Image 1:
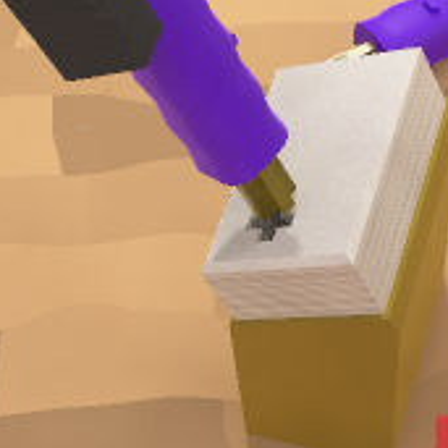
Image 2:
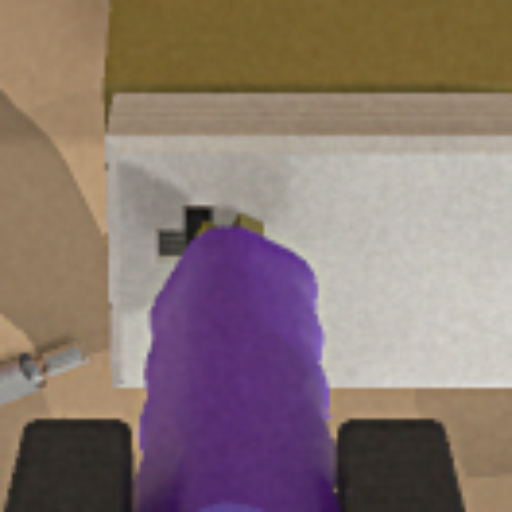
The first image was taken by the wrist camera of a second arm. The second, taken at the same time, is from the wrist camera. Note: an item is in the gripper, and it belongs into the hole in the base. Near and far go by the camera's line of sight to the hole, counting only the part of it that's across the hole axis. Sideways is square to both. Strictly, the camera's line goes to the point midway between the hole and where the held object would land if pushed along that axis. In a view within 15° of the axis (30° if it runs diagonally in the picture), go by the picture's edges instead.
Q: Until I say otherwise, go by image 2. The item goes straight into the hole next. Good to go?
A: No. Twist the item 29° counterclockwise, as seen from its back end. Move the item 4 mm left. Then guide it straight in.
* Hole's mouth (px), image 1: x=271, y=219
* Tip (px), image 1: x=276, y=202
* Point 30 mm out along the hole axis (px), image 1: x=191, y=102
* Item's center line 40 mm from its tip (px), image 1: x=169, y=37
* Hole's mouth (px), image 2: x=198, y=245
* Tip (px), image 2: x=232, y=246
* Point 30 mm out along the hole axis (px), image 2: x=191, y=377
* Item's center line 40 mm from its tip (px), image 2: x=234, y=437
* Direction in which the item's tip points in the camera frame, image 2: [0.00, -0.33, 0.95]
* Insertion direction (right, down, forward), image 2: [0.00, -0.32, 0.95]
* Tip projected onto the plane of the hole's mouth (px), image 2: x=232, y=245
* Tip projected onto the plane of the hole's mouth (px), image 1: x=277, y=203
